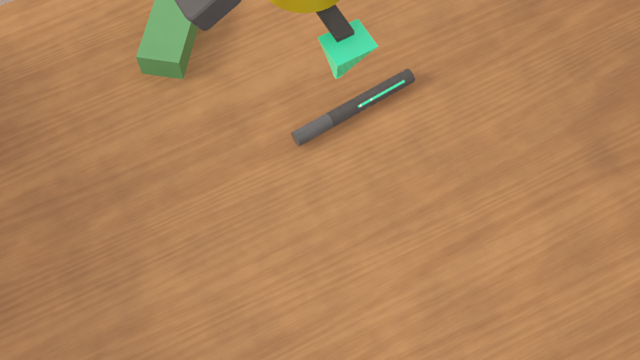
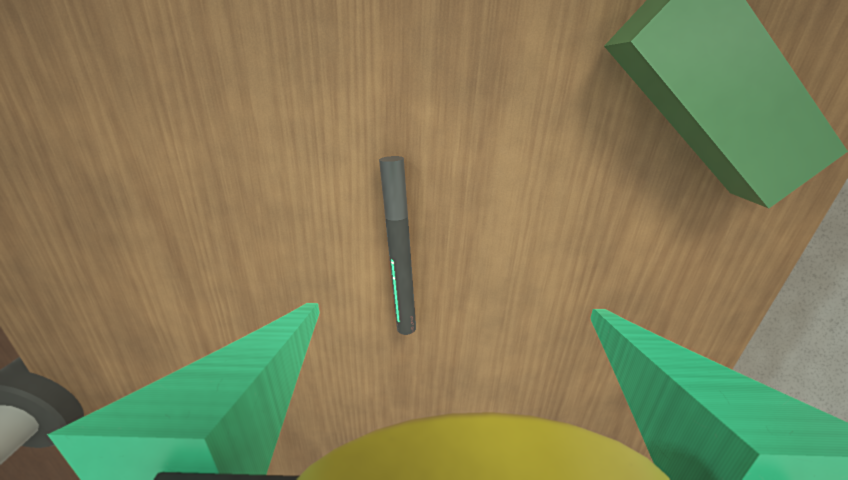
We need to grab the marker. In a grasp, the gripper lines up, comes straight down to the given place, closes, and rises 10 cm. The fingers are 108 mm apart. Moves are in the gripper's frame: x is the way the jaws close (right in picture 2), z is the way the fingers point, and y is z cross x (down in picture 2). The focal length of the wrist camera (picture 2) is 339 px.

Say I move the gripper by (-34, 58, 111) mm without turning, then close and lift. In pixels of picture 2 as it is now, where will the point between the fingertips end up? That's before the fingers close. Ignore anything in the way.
(398, 280)

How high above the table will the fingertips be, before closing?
9 mm

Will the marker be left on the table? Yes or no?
No
